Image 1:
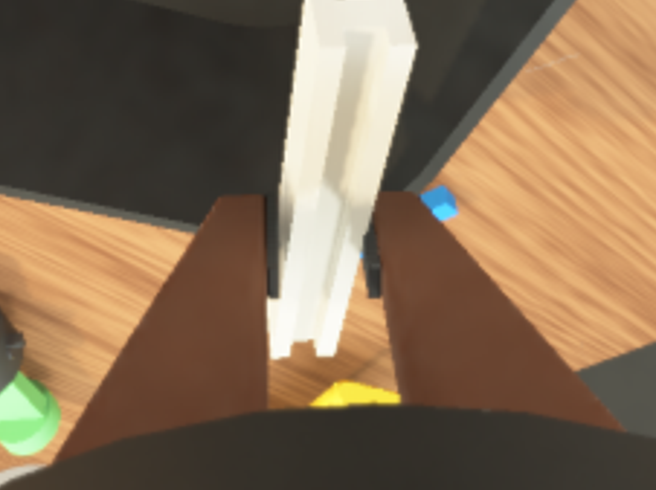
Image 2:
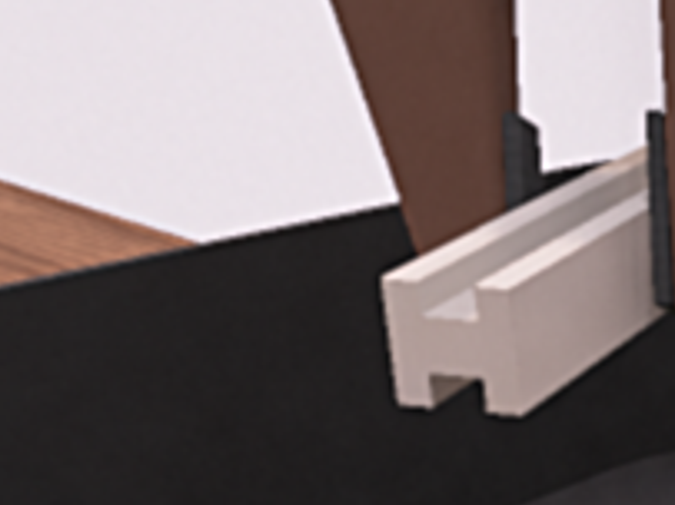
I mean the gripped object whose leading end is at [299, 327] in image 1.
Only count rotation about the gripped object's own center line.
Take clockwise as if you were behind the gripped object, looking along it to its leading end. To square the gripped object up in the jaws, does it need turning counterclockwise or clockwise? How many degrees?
Clockwise, 5°
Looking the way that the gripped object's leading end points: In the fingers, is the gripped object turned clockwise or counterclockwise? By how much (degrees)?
Counterclockwise, 5°
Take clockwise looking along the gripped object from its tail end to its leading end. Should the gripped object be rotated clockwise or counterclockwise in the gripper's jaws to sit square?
Clockwise
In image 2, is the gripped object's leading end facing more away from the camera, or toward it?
Toward
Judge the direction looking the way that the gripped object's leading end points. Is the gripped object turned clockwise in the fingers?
No
